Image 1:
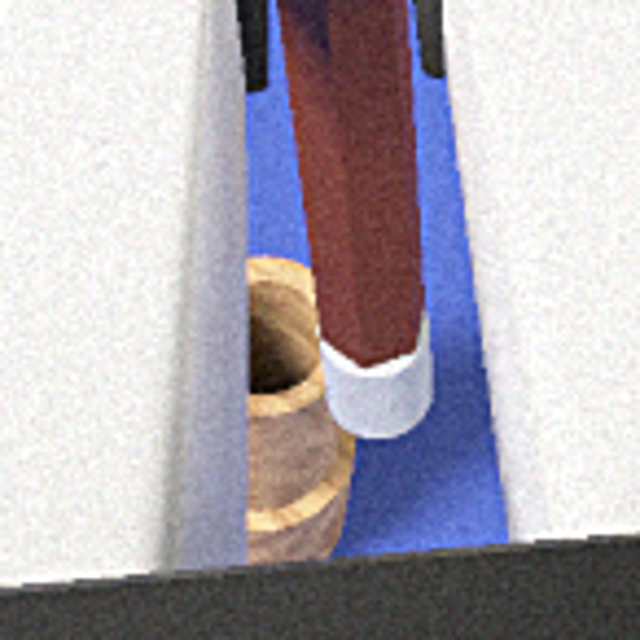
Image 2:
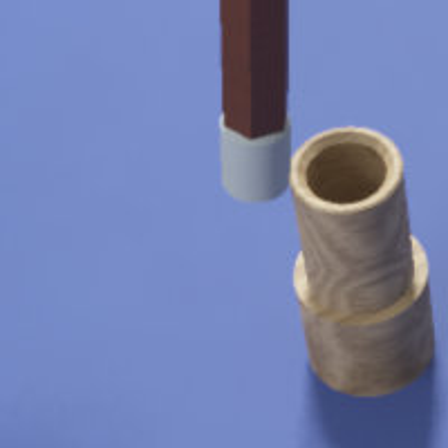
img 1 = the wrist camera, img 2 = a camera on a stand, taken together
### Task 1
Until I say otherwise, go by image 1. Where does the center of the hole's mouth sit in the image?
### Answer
(264, 331)

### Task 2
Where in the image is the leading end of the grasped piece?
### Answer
(380, 396)

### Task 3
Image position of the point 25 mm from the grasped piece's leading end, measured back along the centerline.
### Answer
(366, 246)

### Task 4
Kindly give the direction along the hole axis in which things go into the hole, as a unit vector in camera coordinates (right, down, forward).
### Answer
[-0.07, 0.61, 0.79]

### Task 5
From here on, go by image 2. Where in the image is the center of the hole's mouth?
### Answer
(345, 167)

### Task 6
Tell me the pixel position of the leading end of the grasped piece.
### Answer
(256, 183)

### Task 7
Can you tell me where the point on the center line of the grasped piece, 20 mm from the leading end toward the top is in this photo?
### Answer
(255, 79)

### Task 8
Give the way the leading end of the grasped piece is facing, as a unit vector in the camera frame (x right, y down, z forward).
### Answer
[-0.05, 0.69, 0.72]

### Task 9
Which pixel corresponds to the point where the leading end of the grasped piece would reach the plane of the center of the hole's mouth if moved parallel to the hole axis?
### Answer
(260, 204)

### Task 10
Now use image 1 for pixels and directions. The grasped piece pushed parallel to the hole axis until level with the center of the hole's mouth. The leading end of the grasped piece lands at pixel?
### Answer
(376, 417)

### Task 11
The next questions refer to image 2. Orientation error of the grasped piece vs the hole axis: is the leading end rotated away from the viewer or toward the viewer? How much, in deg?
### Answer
toward, 3°

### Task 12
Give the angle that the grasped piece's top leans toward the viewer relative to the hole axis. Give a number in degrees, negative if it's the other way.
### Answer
-3

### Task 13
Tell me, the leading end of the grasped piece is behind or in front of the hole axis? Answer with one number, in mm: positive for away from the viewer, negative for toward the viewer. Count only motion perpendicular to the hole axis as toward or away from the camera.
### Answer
-4.2

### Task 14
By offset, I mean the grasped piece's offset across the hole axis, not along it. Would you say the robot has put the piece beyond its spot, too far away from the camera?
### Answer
No

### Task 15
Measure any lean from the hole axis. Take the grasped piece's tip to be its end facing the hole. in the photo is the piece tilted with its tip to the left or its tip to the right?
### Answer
left

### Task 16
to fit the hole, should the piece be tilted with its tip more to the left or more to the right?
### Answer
right
